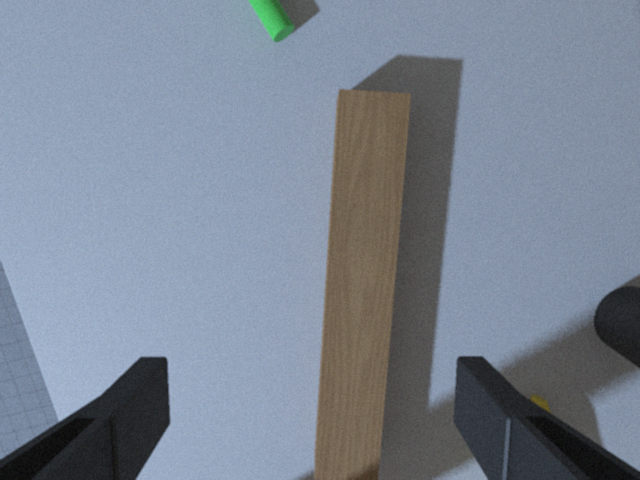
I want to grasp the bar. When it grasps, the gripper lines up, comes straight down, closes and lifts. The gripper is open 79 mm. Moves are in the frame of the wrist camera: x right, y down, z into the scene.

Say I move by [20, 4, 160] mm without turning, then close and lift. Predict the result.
It's held firmly, and lifts cleanly.

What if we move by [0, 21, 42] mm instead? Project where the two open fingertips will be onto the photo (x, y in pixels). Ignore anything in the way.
[212, 402] and [416, 402]

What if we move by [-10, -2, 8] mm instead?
[146, 375] and [411, 374]

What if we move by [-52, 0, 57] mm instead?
[97, 338] and [285, 338]

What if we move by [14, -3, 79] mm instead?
[262, 321] and [426, 321]

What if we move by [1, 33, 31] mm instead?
[206, 450] and [428, 449]

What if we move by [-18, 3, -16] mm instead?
[64, 432] and [400, 430]
